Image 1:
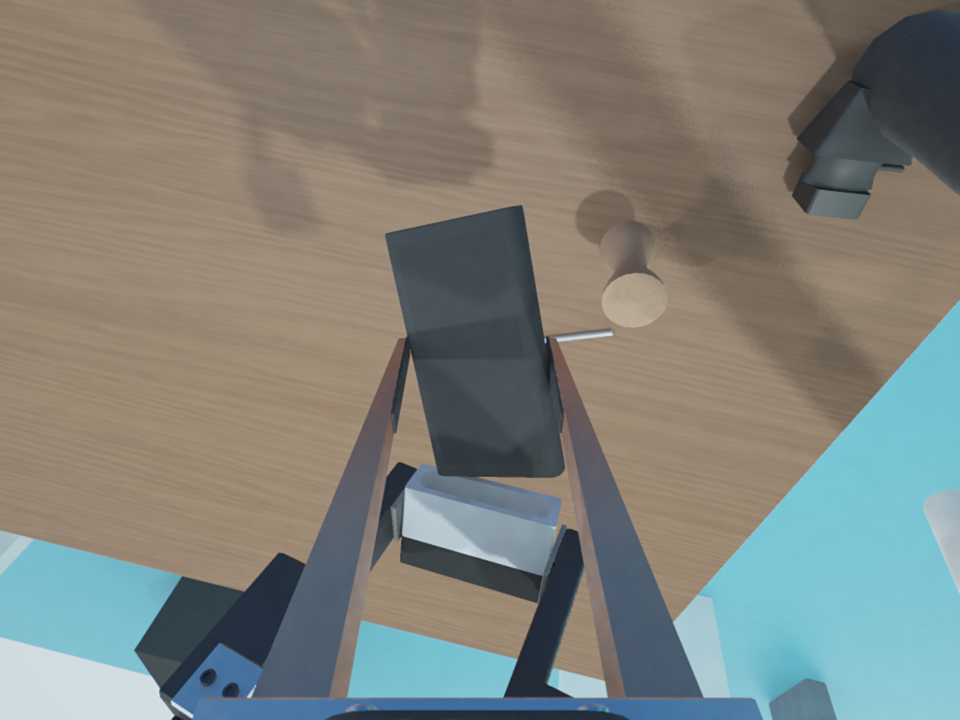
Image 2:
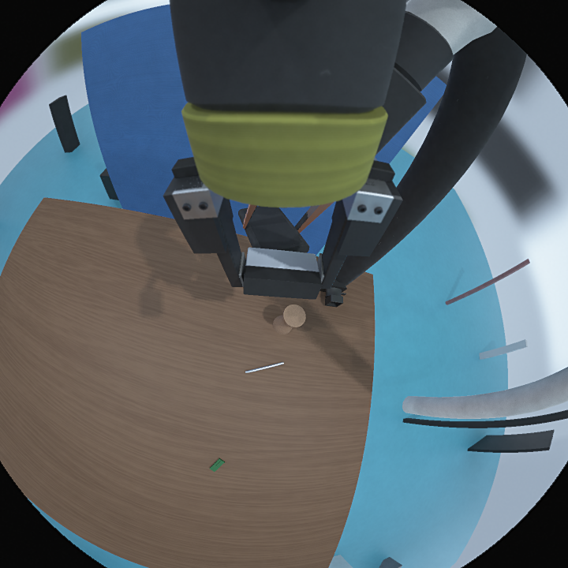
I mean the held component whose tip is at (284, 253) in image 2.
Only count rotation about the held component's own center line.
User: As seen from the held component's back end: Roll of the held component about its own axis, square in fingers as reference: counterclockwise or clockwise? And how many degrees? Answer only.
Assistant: Clockwise, 23°
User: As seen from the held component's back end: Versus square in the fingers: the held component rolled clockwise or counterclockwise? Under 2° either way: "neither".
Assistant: Clockwise
